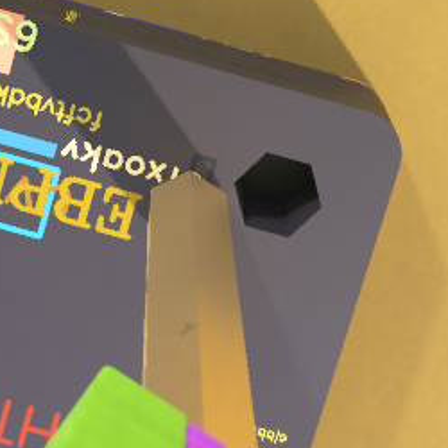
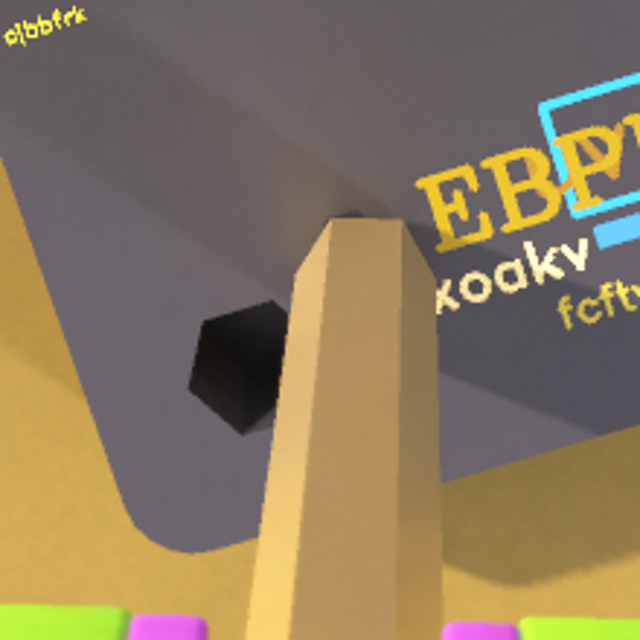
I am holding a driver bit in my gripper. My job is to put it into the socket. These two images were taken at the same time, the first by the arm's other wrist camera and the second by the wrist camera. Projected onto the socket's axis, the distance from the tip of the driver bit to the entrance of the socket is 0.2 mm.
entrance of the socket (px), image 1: (277, 195)
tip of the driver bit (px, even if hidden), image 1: (186, 210)
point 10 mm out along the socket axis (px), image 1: (283, 232)
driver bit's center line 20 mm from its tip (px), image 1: (190, 295)
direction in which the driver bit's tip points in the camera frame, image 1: [-0.01, -0.17, 0.99]
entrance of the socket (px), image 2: (257, 368)
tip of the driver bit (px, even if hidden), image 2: (365, 273)
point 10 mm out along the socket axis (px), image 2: (250, 441)
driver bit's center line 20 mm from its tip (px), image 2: (357, 420)
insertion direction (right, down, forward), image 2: [0.01, -0.16, 0.99]
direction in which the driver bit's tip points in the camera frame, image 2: [0.04, -0.17, 0.98]
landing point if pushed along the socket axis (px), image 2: (365, 272)
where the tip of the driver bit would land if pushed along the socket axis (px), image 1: (186, 209)
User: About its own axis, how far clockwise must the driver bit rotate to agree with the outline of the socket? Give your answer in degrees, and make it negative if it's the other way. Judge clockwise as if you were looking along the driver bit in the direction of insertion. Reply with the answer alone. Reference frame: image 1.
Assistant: -19
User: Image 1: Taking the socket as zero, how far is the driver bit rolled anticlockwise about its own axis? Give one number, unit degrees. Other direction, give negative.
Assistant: -19
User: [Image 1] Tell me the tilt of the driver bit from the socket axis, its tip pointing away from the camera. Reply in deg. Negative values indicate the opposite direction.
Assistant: 0
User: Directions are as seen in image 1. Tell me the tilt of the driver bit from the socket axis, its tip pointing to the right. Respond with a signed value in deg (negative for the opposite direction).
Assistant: -2
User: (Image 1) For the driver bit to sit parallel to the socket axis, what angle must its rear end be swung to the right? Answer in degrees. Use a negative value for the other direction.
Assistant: -2
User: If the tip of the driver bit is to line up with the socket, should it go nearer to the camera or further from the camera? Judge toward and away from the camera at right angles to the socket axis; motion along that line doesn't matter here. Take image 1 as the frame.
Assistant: nearer
